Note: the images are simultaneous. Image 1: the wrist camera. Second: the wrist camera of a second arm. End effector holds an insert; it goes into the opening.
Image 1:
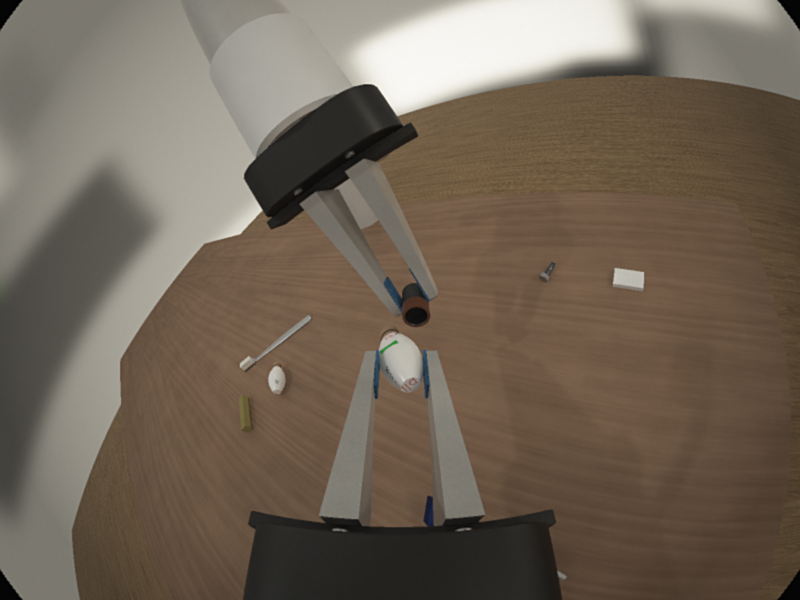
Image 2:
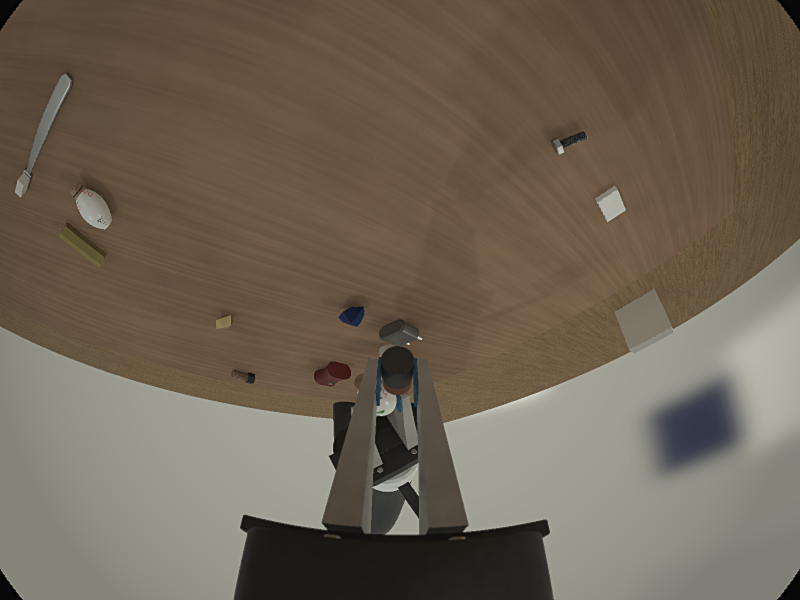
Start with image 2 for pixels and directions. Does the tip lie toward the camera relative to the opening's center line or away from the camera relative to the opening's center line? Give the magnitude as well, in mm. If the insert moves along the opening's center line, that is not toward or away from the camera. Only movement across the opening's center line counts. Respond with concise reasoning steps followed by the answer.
Image 2: tip at (362, 381), opening at (397, 382)
Image 1: tip at (388, 332), opening at (416, 316)
Let g be the gap along the axis, d the offset away from image 2's camera, and s the offset to the right in image 2
s ≈ -19.0 mm
In image 2 it looks 0.2 mm out along the axis: 0.46 g - 0.88 d - 0.11 s = 0.2
In image 1 it looks 8.3 mm out along the axis: 0.62 g + 0.74 d - 0.26 s = 8.3
Solving: g = 1.8 mm, d = 3.1 mm
Final answer: away, 3.1 mm
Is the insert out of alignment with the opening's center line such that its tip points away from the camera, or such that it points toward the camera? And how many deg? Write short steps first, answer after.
Tip at (362, 381)
30 mm back along its center line: (379, 399)
If it were straight, that would be at (366, 402)
The difference has a component of 1.1 px away from the camera
At about 1.4 px/mm, that's 1.1 / 1.4 = 0.8 mm
Its back end leans asin(0.8 / 30) = 2° that way, so its tip points toward the camera
Final answer: toward, 2 deg
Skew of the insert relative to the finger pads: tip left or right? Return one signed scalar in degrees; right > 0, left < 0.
-15
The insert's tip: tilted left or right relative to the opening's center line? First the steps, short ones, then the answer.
Tip at (362, 381)
30 mm back along its center line: (379, 399)
If it were straight, that would be at (366, 402)
The difference has a component of 12.9 px right
At about 1.56 px/mm, that's 12.9 / 1.56 = 8.3 mm
Its back end leans asin(8.3 / 30) = 16° that way, so its tip points left
Final answer: left
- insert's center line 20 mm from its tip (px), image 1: (397, 353)
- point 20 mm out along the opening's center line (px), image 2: (397, 396)
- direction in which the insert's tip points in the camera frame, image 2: [-0.26, -0.61, -0.75]
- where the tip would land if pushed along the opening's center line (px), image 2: (362, 380)
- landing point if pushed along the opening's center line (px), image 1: (388, 330)
